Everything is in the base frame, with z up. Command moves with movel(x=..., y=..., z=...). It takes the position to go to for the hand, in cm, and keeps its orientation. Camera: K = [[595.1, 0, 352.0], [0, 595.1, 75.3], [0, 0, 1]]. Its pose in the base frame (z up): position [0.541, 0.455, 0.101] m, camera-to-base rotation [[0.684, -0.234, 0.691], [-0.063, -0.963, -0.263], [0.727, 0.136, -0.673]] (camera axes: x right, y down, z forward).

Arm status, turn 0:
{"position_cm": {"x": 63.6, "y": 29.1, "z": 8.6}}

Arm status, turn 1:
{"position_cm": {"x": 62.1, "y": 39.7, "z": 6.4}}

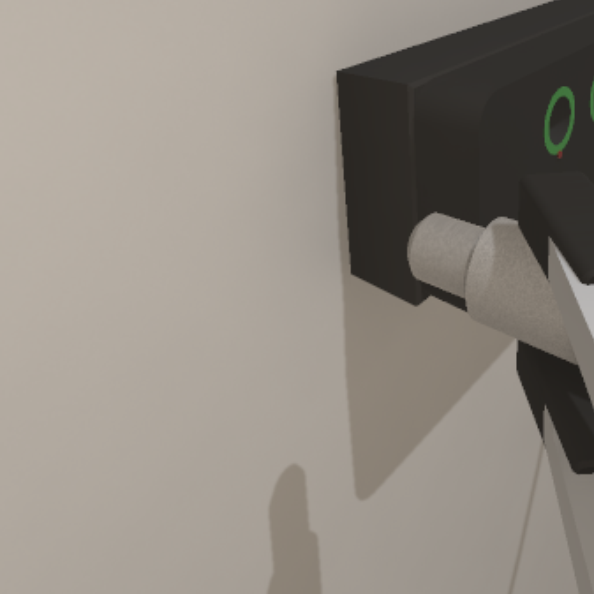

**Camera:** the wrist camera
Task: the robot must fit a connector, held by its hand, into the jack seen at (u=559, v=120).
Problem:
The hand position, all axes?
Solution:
{"x": 62.1, "y": 39.7, "z": 6.4}

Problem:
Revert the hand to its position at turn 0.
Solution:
movel(x=63.6, y=29.1, z=8.6)

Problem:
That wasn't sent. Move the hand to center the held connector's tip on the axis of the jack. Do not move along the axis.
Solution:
movel(x=68.1, y=40.2, z=6.4)
